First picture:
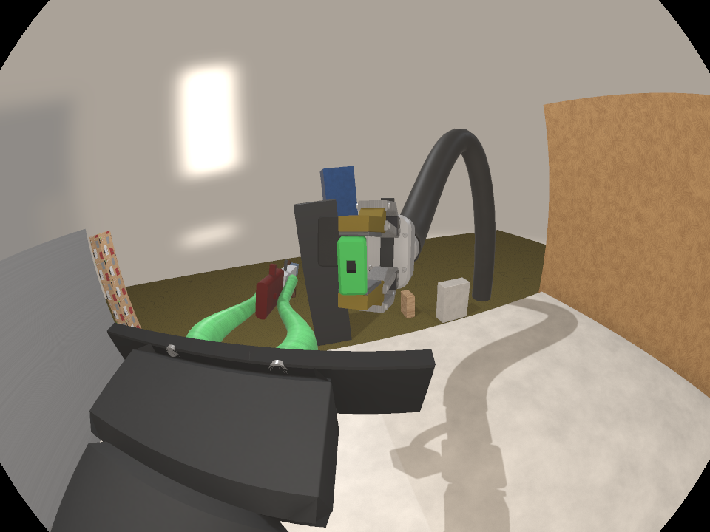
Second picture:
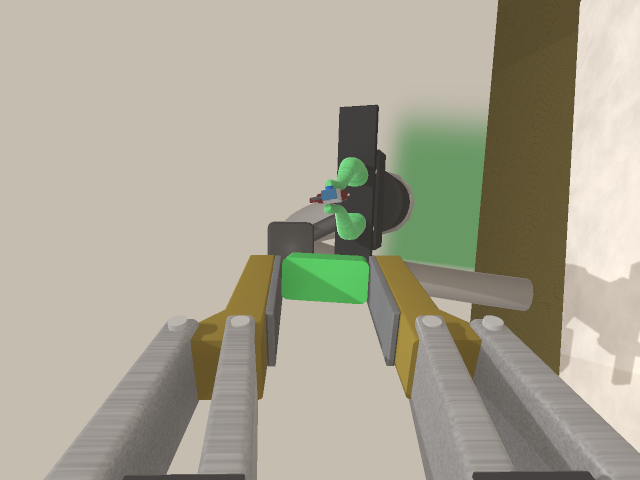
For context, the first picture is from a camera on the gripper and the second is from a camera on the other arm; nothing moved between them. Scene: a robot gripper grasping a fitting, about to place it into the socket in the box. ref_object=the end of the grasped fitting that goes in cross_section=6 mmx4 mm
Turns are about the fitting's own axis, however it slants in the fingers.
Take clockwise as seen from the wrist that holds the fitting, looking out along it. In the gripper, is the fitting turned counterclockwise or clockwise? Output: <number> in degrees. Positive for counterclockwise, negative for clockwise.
-10
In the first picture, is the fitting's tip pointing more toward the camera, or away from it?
away
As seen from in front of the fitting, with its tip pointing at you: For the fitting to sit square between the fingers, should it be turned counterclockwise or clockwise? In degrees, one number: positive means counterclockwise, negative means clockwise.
-10
